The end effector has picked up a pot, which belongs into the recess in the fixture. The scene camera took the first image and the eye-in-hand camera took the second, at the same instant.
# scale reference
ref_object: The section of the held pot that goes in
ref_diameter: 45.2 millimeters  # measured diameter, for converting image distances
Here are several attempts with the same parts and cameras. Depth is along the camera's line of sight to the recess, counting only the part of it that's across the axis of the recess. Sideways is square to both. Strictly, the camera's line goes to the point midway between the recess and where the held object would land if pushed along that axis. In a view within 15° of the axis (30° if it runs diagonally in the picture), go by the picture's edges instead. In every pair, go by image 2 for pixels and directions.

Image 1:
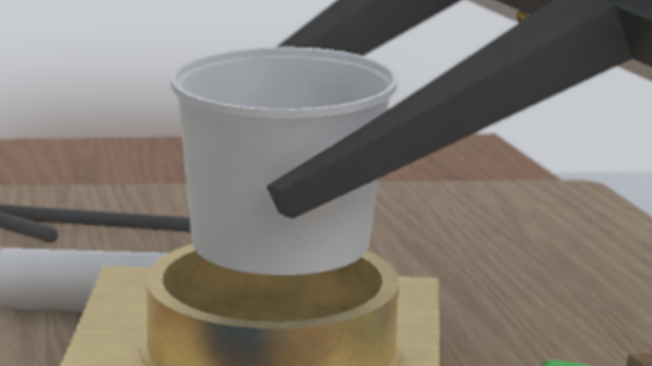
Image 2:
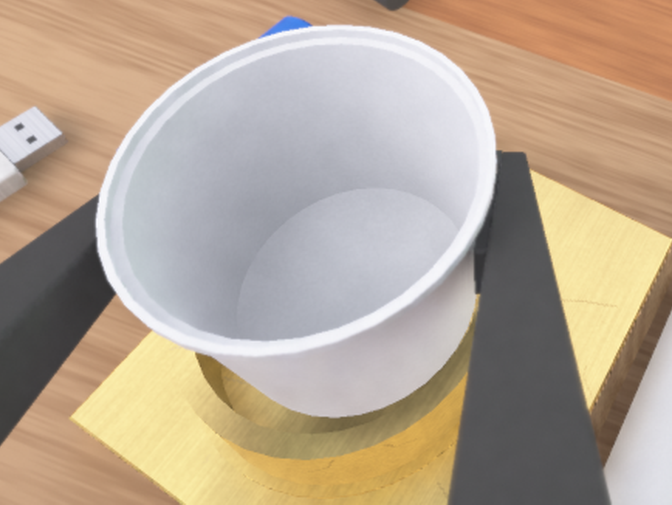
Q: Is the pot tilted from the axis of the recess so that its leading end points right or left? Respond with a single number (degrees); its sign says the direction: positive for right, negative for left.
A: 0

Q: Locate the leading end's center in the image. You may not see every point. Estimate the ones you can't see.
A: (358, 289)

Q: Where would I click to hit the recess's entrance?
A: (341, 281)

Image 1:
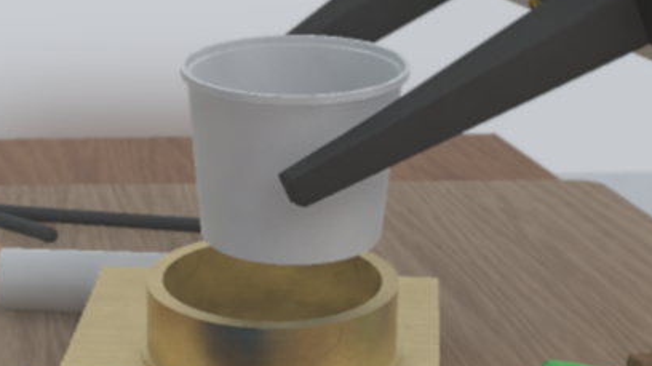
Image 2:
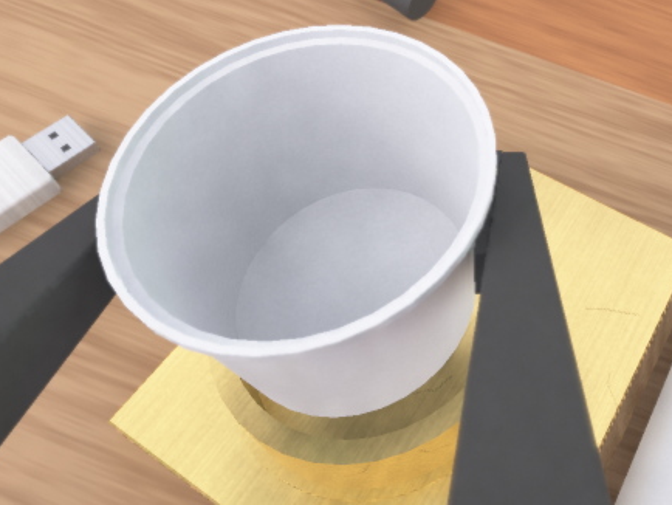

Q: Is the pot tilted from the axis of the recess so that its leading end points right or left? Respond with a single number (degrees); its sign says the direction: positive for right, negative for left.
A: 0

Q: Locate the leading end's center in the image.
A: (357, 289)

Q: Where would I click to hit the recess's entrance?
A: (372, 290)

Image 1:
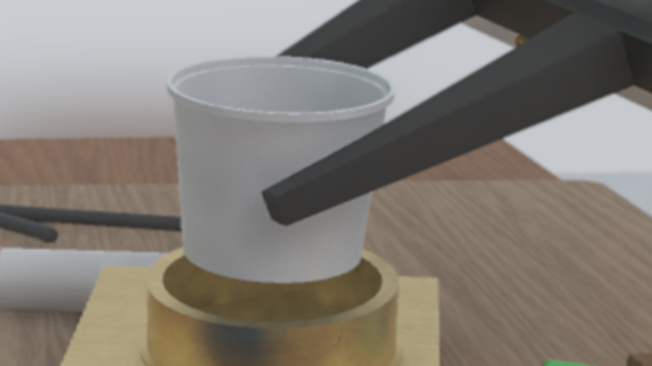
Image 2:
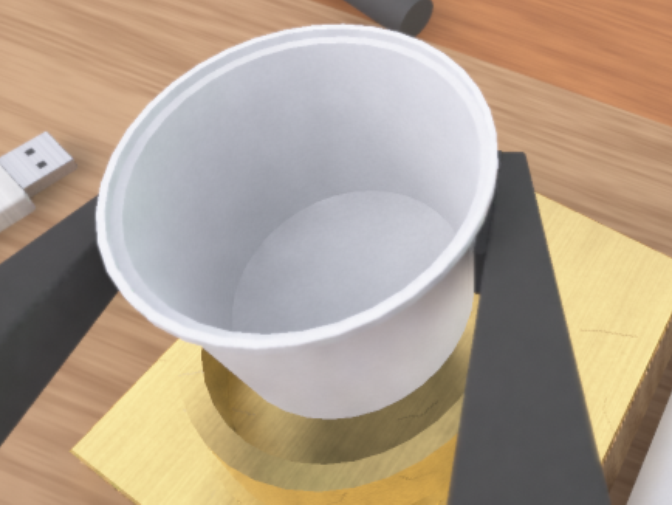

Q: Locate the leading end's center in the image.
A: (354, 291)

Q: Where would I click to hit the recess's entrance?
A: (355, 307)

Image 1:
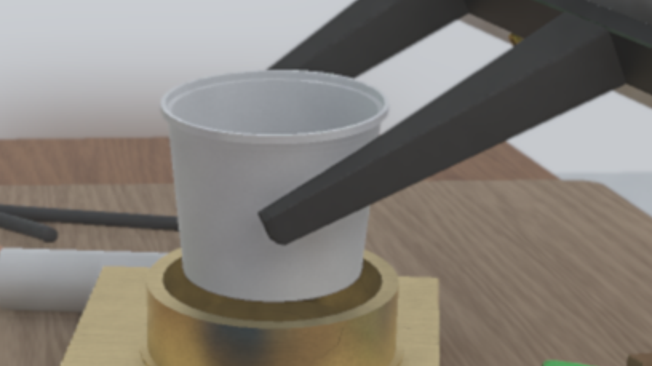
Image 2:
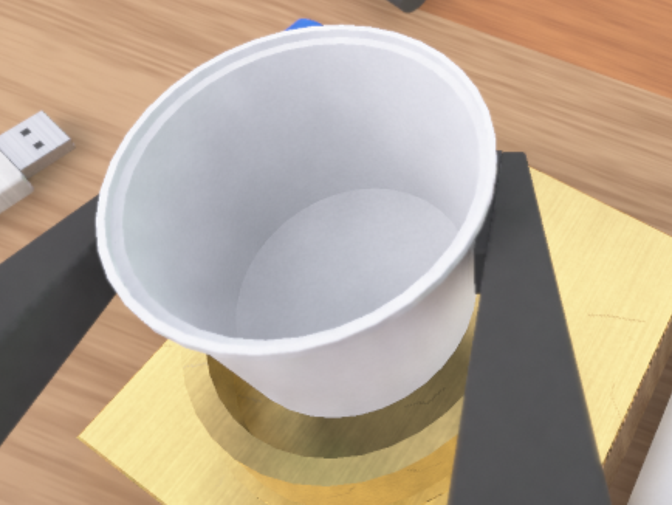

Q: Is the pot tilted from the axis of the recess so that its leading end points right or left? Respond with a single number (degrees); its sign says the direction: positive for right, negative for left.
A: 0

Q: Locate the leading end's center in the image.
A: (357, 289)

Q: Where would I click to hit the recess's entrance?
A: (360, 296)

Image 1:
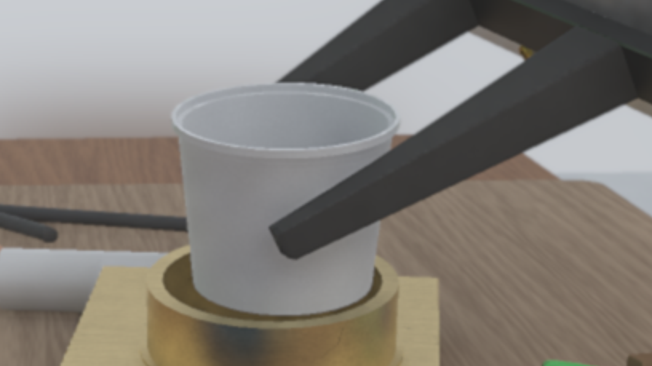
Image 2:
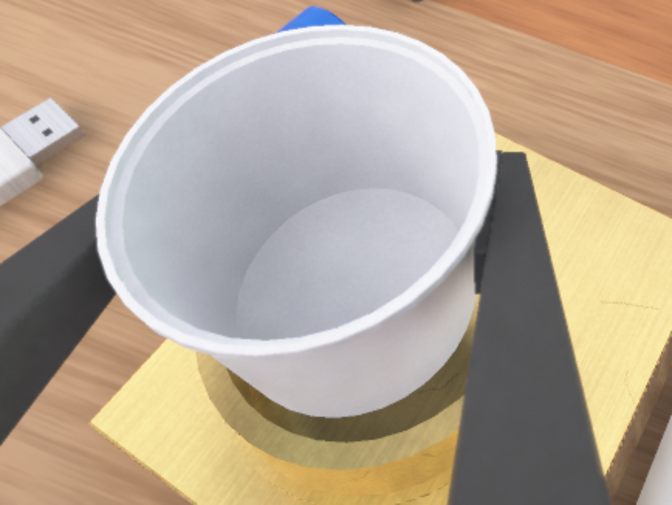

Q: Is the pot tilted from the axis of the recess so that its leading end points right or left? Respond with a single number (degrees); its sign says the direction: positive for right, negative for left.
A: 0

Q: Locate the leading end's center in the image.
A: (357, 289)

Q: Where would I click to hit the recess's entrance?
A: (373, 281)
